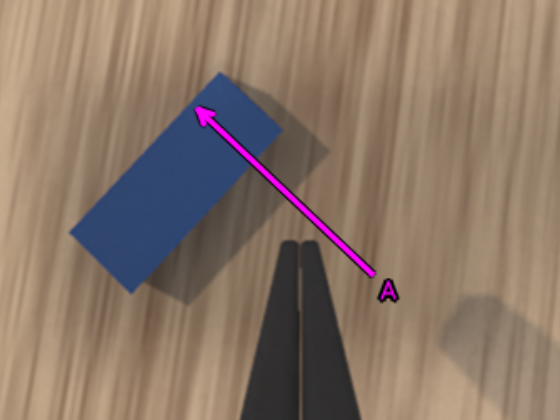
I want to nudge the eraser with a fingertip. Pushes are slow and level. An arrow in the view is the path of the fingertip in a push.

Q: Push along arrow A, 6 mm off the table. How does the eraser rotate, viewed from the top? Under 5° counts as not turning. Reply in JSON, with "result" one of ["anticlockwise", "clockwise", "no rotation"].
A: {"result": "anticlockwise"}
